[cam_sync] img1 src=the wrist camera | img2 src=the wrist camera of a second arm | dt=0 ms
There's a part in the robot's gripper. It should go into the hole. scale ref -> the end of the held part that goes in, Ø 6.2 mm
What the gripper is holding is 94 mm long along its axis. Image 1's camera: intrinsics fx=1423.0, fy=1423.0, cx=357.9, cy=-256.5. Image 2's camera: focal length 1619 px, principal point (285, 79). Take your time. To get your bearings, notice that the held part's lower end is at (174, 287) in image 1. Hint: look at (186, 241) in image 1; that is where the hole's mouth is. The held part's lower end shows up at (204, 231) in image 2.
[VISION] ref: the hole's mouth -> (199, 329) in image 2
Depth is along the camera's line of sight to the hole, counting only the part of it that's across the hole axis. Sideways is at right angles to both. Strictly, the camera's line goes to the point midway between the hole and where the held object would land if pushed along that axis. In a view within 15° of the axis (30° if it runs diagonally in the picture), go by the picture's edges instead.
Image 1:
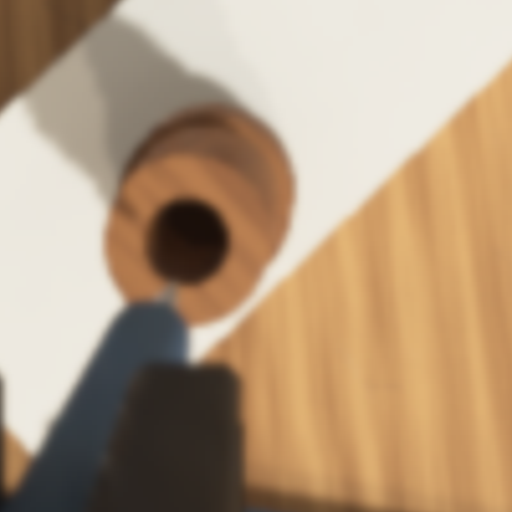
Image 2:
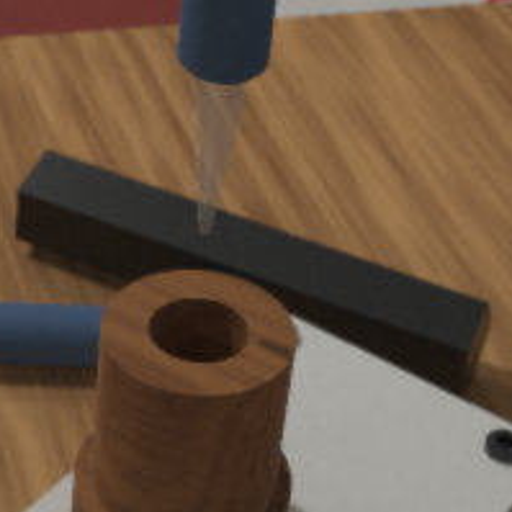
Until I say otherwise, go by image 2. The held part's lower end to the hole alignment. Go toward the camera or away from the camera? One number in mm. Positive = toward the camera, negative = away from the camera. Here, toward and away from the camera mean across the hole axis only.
2.5

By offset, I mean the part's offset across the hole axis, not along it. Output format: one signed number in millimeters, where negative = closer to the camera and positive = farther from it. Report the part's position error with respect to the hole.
2.5

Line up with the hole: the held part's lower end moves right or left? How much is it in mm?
right, 0.6 mm

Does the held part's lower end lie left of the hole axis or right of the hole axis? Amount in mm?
left, 0.6 mm
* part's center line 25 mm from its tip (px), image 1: (143, 353)
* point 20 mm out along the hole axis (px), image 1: (166, 283)
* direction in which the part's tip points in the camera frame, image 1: [0.00, 0.10, 0.99]
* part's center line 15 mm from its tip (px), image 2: (216, 116)
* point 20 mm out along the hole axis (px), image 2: (214, 184)
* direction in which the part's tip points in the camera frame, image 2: [-0.11, 0.86, 0.50]
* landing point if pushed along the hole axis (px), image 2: (195, 315)
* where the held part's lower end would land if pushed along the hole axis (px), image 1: (185, 262)
